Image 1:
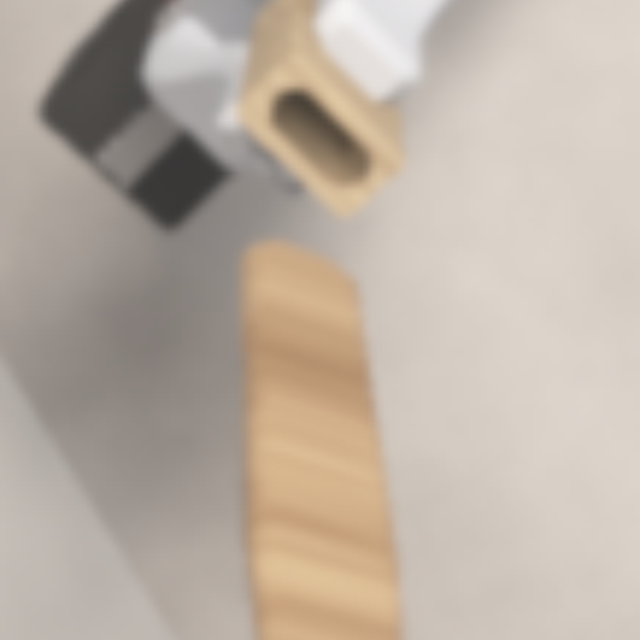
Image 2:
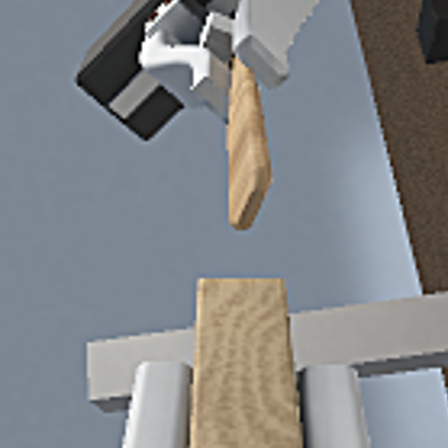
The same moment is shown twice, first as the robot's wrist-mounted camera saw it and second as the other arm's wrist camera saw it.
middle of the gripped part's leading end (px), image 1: [298, 259]
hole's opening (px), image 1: [320, 138]
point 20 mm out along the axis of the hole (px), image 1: [317, 197]
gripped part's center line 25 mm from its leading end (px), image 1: [308, 382]
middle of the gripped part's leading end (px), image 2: [251, 209]
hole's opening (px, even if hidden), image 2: [241, 337]
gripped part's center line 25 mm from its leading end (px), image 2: [247, 155]
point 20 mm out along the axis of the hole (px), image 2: [239, 255]
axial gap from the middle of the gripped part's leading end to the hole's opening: 34.0 mm
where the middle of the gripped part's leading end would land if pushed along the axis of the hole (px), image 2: [258, 336]
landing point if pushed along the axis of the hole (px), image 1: [307, 149]

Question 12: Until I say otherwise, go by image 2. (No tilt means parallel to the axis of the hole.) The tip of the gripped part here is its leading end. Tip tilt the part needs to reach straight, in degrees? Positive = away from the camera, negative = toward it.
+5°

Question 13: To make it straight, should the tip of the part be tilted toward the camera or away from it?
The tip should be tilted 5° away from the camera.

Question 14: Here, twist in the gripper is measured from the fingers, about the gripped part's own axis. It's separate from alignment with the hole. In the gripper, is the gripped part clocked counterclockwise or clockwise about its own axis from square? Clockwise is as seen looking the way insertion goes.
clockwise

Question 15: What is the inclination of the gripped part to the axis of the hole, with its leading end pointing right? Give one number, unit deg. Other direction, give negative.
1

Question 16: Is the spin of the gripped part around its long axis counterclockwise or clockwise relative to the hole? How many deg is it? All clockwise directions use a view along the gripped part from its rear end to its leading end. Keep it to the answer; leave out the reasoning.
22 deg counterclockwise

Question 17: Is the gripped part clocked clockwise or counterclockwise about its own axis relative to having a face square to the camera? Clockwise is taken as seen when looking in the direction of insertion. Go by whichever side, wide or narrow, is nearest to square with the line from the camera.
counterclockwise
